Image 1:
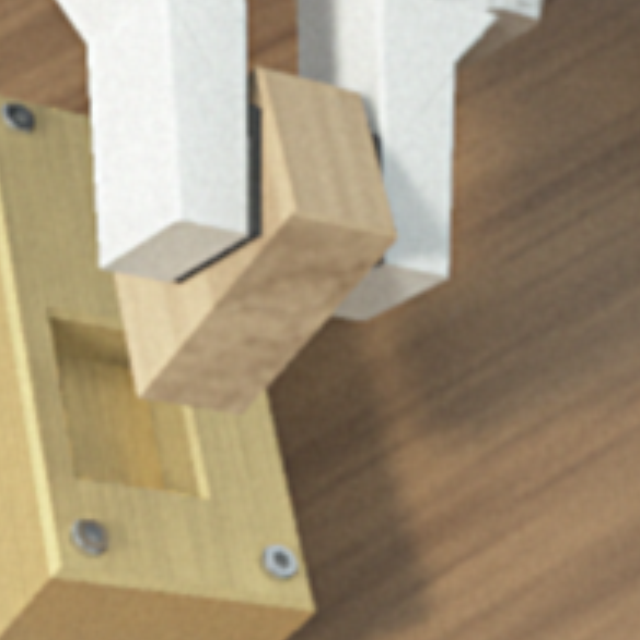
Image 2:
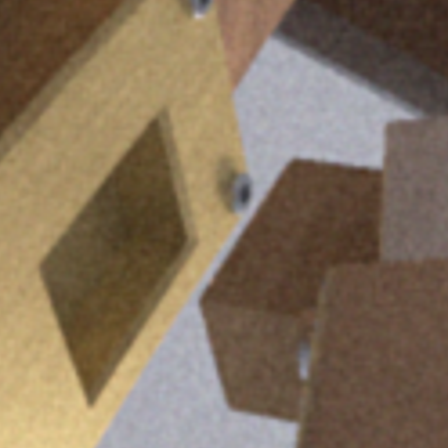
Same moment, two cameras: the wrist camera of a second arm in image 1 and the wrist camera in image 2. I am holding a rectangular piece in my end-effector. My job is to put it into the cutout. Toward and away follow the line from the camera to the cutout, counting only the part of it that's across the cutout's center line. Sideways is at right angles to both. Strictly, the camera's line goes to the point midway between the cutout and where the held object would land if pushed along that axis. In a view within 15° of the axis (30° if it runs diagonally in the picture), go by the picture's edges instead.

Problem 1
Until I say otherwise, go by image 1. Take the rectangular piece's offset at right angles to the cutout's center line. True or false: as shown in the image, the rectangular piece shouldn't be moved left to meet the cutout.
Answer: True
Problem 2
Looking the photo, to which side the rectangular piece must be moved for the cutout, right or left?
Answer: Right
